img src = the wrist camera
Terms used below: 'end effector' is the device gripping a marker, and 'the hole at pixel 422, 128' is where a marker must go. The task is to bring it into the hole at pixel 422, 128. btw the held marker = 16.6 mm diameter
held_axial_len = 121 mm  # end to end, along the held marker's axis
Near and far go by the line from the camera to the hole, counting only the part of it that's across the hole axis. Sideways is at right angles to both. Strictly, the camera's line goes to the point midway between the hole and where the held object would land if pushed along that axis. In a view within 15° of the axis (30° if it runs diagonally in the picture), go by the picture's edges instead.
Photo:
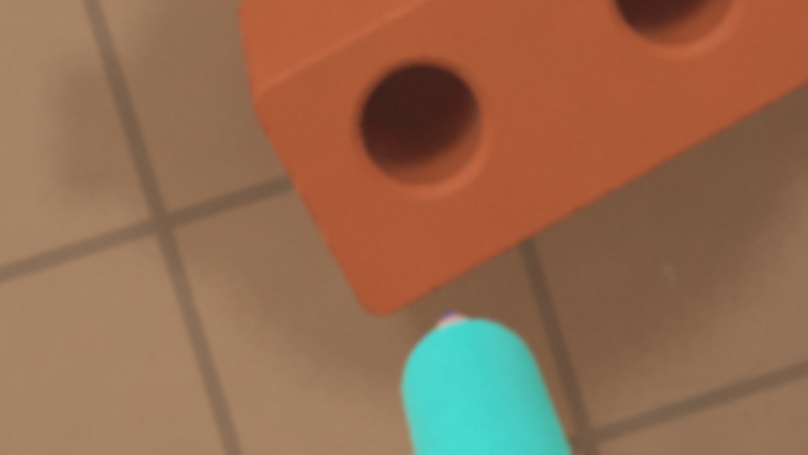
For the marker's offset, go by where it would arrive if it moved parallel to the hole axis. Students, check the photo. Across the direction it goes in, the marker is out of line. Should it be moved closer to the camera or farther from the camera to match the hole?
Closer
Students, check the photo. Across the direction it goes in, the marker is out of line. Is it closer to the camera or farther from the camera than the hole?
Farther
